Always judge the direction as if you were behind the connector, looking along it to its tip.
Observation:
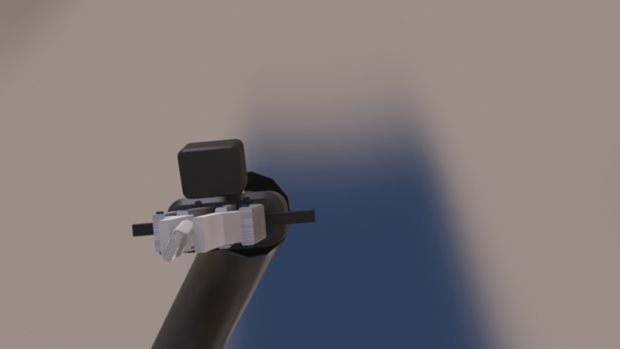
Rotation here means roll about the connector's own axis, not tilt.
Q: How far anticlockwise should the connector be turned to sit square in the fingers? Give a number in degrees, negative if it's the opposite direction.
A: -31

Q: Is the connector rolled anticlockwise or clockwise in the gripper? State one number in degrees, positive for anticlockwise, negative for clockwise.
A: +31
